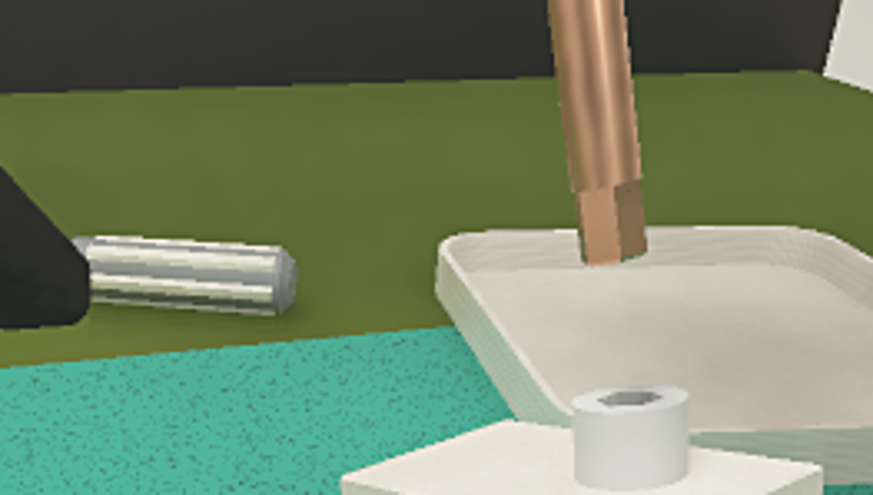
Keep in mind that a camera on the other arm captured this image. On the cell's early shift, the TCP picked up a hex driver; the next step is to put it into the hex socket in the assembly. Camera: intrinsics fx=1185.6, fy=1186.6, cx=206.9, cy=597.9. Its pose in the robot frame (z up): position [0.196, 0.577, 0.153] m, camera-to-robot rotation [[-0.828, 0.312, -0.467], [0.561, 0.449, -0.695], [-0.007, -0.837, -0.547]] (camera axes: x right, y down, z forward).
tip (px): (614, 260)
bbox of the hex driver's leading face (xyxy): [587, 253, 642, 266]
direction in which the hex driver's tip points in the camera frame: [0.22, 0.92, 0.31]
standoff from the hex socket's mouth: 22.1 mm
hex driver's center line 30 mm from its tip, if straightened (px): (609, 20)
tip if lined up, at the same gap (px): (626, 248)
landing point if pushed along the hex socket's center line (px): (617, 417)
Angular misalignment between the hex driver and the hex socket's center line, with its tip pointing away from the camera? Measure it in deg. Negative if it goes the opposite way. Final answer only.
-1
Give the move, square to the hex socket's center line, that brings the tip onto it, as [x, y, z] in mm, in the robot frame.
[-9.3, -5.2, -1.3]
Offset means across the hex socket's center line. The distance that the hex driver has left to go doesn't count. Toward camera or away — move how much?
10.7 mm away from the camera.
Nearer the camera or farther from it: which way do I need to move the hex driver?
Farther from it.
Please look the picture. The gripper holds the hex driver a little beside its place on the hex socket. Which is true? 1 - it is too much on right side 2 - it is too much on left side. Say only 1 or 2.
2
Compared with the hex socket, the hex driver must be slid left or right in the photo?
Right
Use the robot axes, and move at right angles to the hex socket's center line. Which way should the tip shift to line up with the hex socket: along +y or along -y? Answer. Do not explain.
-y
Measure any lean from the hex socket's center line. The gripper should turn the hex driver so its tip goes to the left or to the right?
So the tip goes to the left.
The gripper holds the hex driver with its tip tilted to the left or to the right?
The tip is tilted to the right.
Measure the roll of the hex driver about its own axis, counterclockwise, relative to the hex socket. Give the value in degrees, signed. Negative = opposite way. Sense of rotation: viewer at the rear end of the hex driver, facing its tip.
-9
